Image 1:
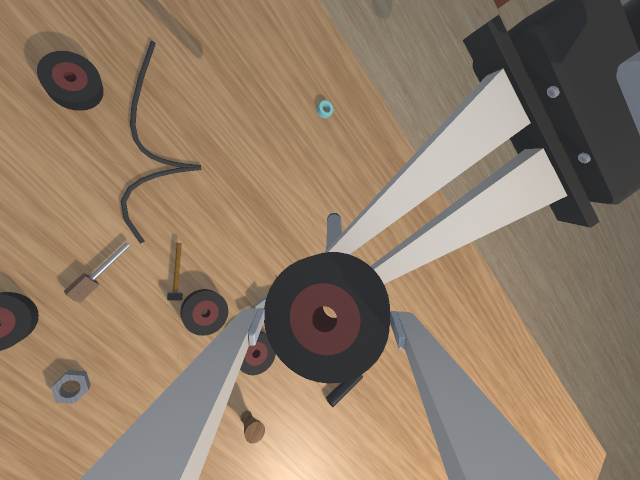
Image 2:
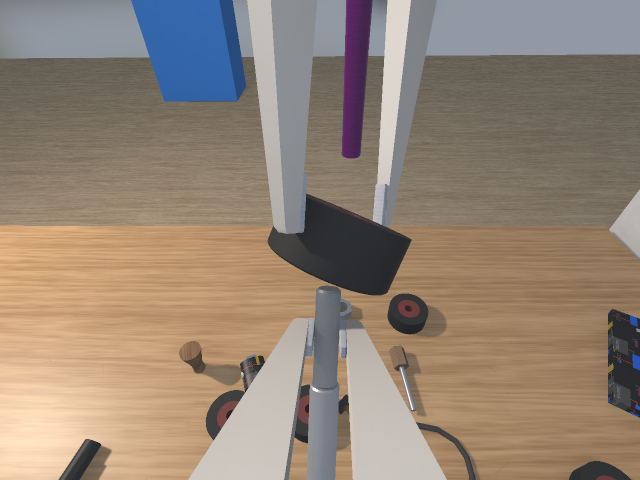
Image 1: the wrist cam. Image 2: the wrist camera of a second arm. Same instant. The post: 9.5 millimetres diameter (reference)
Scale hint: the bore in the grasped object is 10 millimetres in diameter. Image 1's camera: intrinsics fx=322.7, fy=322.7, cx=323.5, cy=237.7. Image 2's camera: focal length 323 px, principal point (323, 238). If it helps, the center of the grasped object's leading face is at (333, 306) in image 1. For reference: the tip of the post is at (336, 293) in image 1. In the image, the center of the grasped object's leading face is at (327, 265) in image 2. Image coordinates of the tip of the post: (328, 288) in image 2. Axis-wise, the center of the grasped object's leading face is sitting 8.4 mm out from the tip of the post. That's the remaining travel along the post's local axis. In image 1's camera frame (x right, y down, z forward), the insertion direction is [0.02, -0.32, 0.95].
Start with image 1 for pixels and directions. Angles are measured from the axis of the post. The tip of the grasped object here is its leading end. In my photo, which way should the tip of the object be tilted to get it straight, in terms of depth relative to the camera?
Toward the camera
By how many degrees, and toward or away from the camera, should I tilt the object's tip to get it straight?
18 degrees, toward the camera.
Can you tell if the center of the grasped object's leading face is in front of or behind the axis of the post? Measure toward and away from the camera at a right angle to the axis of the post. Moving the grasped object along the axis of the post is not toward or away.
Behind
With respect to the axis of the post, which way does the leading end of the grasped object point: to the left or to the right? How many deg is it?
Right, 10°
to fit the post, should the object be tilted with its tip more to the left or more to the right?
left
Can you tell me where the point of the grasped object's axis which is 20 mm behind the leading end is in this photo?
(325, 318)
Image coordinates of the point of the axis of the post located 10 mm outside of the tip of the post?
(337, 304)
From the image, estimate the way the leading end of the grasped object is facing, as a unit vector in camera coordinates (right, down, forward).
[0.20, -0.02, 0.98]
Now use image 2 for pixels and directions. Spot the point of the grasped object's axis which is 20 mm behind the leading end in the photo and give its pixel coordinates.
(348, 216)
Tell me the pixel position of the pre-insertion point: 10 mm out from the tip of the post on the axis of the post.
(329, 262)
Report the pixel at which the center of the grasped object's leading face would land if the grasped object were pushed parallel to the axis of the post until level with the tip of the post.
(326, 286)
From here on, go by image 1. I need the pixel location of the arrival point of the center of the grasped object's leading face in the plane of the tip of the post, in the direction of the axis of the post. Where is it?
(333, 297)
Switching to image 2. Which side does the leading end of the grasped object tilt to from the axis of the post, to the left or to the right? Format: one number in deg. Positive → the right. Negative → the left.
-21
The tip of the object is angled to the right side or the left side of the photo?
It is angled to the left side.
